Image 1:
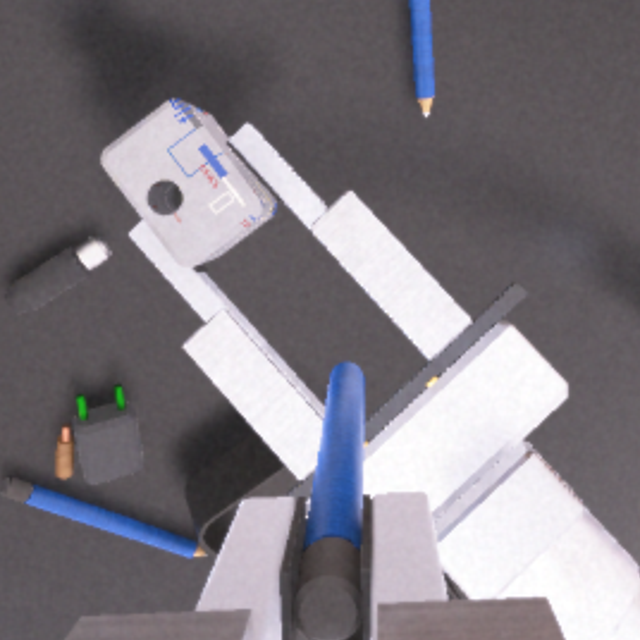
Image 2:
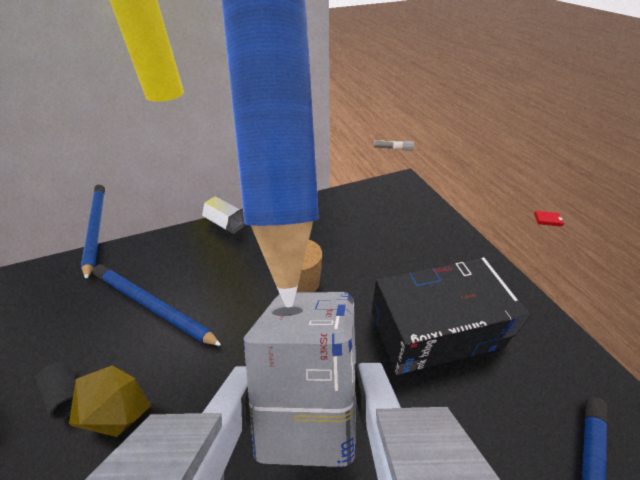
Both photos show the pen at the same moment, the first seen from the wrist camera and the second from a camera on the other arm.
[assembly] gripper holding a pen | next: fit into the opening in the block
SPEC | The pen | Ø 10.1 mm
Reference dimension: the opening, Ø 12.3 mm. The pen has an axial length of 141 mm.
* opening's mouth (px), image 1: (164, 197)
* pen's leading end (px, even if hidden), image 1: (347, 368)
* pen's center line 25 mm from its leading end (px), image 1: (345, 390)
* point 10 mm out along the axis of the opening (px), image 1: (156, 197)
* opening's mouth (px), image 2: (287, 310)
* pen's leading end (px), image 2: (289, 306)
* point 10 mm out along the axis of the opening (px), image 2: (286, 285)
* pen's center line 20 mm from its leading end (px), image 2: (277, 162)
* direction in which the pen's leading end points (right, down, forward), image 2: [0.05, 0.98, 0.20]
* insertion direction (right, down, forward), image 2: [0.04, 0.98, 0.17]
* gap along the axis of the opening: 29.4 mm
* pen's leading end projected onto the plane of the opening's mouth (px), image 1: (350, 350)
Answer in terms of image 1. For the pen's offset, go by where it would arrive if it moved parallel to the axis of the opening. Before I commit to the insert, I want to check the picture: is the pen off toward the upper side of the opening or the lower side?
It's off toward the lower side in the picture.
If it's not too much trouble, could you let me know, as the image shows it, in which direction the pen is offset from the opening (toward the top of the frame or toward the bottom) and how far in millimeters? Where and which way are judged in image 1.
Toward the bottom of the frame, 53.4 mm
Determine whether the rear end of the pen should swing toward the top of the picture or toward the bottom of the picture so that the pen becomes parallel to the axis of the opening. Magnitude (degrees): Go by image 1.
up, 2.0°
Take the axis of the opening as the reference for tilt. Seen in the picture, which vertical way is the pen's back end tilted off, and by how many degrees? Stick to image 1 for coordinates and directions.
Down, 2.0°
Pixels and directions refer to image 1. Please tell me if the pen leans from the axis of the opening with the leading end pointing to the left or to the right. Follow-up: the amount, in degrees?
left, 0.7°
